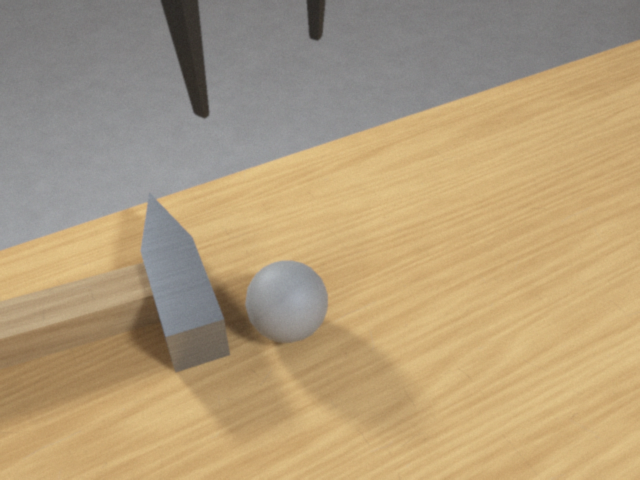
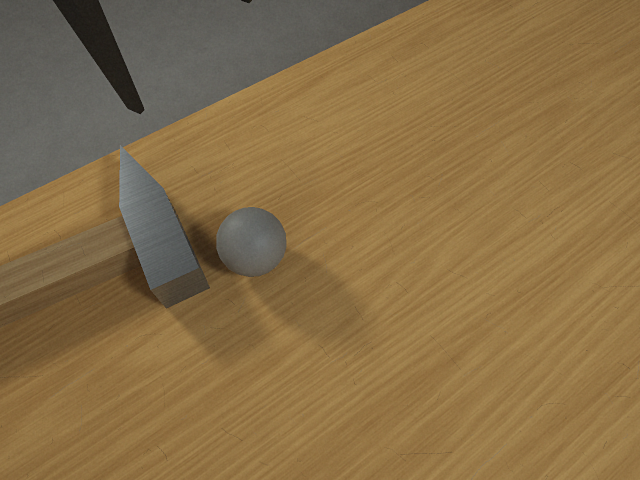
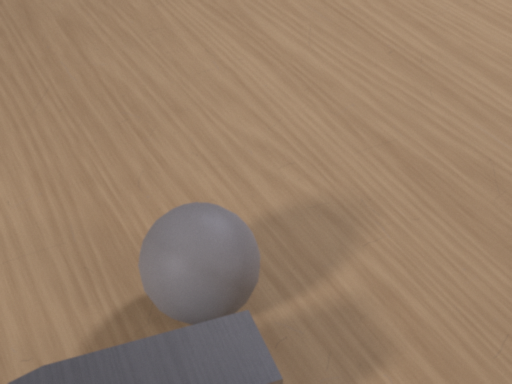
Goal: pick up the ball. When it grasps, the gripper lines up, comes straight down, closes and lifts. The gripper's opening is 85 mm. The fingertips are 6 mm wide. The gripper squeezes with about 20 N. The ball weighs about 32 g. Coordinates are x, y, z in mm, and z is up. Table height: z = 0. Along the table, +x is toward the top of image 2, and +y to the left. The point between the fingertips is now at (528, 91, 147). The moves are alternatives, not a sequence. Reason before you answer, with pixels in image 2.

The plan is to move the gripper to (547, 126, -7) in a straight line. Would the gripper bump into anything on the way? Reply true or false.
Path of the gripper's tip: (197, 50) to (204, 202)
Height above the table: 147 mm to -7 mm
After 119 mm, a finger hits the hammer at (169, 223).
Answer: true

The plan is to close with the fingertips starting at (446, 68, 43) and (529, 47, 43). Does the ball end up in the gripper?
Open fingertips: (261, 294) and (299, 181)
Their height above the table: 43 mm
Way in: clear.
Between the pads: nothing. They close 7 mm to the side of it.
Answer: No.
